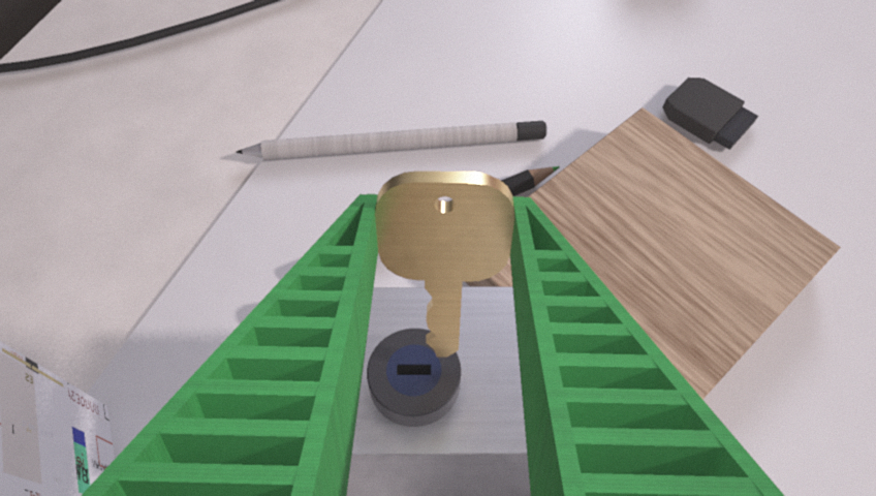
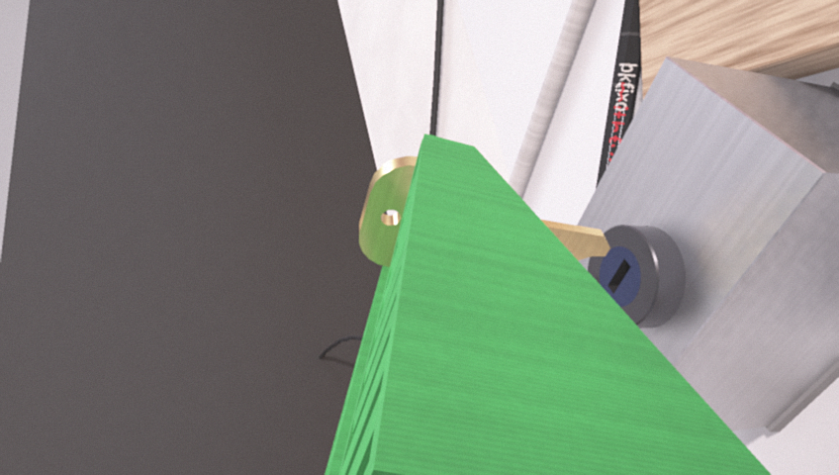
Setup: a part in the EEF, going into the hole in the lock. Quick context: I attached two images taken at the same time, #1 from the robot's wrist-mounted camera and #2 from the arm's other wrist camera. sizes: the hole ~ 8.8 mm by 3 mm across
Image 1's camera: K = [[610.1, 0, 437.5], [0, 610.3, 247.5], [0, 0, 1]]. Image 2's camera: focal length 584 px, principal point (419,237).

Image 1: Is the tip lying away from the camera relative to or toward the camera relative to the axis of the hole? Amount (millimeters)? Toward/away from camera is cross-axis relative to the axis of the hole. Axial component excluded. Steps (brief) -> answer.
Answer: Image 1: tip at (441,353), hole at (413,369)
Image 2: tip at (606,248), hole at (619,276)
Let g be the gap along the axis, d the offset away from image 1's camera, and s the offset to the right in image 1
s ≈ 7.2 mm
In image 1 it looks 3.5 mm out along the axis: 0.4 g + 0.92 d - 0.05 s = 3.5
In image 2 it looks 2.7 mm out along the axis: 0.76 g + 0.49 d - 0.43 s = 2.7
Solving: g = 6.8 mm, d = 1.2 mm
Answer: Away, 1.2 mm

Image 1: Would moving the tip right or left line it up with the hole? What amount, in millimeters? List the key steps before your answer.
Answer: Tip at (441,353), hole at (413,369)
Gap along the axis ≈ 6.8 mm
Pushed straight in, it lands at (441,364)
Its miss has a component of 27.7 px right
Scale that way ≈ 3.86 px/mm
Offset = 27.7 / 3.86 = 7.2 mm
Answer: Left, 7.2 mm

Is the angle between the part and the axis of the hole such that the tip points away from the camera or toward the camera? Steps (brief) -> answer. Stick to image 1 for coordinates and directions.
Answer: Tip at (441,353)
50 mm back along its center line: (445,200)
If it were straight, that would be at (444,236)
The difference has a component of 38.8 px away from the camera
At about 4.24 px/mm, that's 38.8 / 4.24 = 9.2 mm
Its tail end leans asin(9.2 / 50) = 11° that way, so its tip points toward the camera
Answer: Toward

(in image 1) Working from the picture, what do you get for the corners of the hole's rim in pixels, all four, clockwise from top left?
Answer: (396,364), (431,364), (431,375), (396,375)

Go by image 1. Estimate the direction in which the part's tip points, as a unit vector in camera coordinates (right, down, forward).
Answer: [-0.01, 0.71, 0.71]

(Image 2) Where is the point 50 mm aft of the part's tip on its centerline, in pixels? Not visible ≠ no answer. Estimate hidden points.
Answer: (392,212)

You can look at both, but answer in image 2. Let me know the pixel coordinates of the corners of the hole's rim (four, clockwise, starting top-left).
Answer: (624,258), (631,266), (613,294), (607,285)

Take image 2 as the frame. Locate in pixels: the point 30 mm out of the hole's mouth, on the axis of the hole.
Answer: (508,275)

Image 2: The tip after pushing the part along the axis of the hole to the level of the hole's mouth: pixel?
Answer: (630,249)

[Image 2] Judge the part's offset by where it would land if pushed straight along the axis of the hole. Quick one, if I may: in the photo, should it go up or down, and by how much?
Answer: Down, 6.3 mm

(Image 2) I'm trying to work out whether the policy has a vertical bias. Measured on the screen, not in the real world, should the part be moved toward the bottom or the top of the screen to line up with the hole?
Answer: Bottom
